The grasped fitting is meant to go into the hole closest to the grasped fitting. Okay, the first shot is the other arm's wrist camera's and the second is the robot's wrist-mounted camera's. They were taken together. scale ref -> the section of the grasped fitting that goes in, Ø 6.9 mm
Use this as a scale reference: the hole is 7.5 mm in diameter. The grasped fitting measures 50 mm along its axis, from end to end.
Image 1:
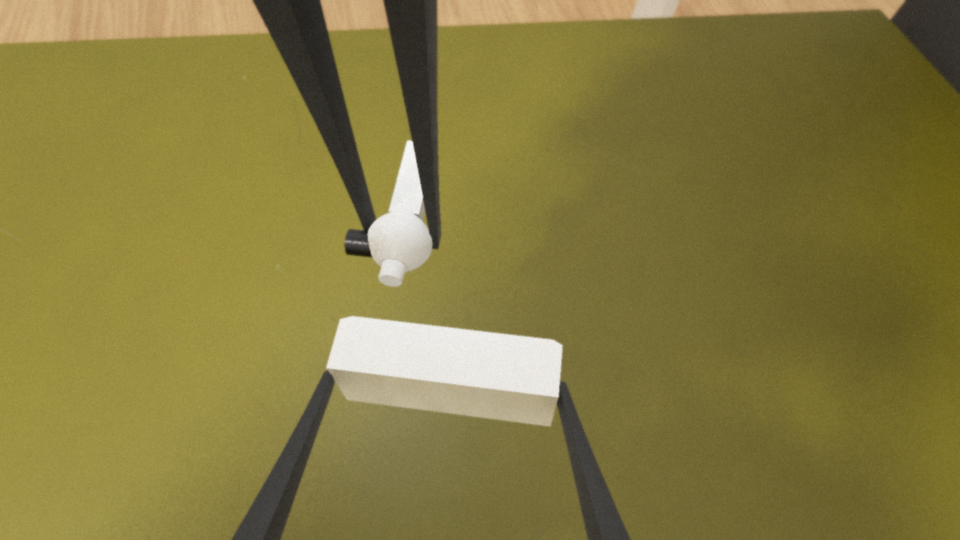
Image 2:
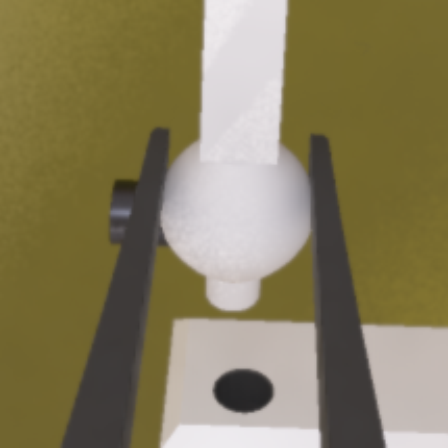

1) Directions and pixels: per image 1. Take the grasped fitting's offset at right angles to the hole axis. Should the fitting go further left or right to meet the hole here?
right
